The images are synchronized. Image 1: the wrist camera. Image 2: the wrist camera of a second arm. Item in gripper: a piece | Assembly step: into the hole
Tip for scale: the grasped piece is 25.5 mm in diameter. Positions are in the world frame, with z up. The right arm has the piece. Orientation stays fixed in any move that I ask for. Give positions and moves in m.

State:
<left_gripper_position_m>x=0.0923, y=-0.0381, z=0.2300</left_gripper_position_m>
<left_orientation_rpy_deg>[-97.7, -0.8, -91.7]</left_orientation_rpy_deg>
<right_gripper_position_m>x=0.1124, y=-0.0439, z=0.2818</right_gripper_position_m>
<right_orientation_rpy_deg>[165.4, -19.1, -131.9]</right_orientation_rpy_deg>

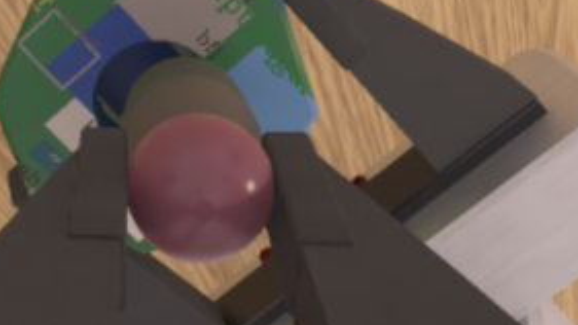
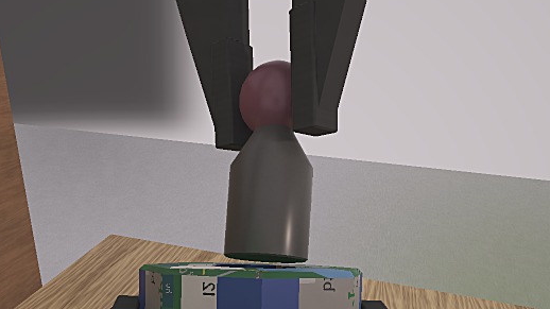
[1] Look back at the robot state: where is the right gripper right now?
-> x=0.1124, y=-0.0439, z=0.2818
